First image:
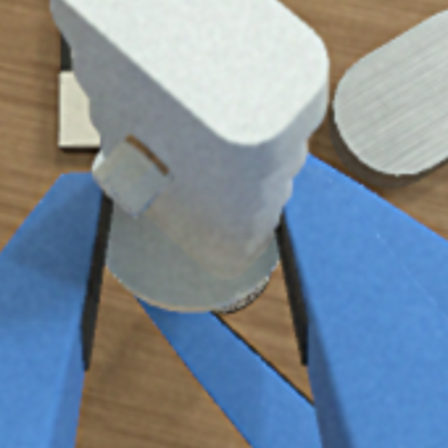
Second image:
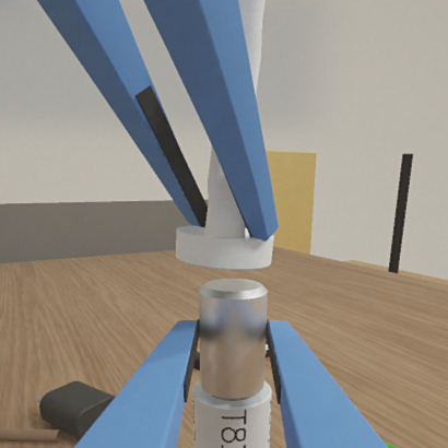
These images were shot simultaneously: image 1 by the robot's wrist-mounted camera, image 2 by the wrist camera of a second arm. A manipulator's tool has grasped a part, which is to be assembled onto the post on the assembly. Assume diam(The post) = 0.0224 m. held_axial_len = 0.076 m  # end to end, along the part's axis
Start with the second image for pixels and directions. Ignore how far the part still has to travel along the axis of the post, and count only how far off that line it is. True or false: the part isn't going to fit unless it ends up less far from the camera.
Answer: False
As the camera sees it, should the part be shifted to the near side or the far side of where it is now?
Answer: the far side
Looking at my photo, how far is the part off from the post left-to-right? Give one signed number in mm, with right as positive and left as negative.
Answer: -3.1 mm
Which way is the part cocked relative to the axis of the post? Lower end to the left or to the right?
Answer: left
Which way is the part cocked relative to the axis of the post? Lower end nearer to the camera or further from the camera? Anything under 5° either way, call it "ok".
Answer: ok
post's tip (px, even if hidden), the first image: [194, 194]
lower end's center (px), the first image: [191, 213]
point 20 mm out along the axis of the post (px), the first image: [185, 170]
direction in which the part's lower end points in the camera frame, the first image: [0.02, 0.22, 0.98]
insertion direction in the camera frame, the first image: [0.08, 0.17, 0.98]
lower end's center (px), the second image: [223, 259]
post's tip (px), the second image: [233, 284]
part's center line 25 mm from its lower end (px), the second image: [229, 174]
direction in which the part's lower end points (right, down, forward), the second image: [-0.07, 0.94, 0.32]
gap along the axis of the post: 8.7 mm
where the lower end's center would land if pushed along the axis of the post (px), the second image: [223, 286]
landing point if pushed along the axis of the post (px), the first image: [194, 221]
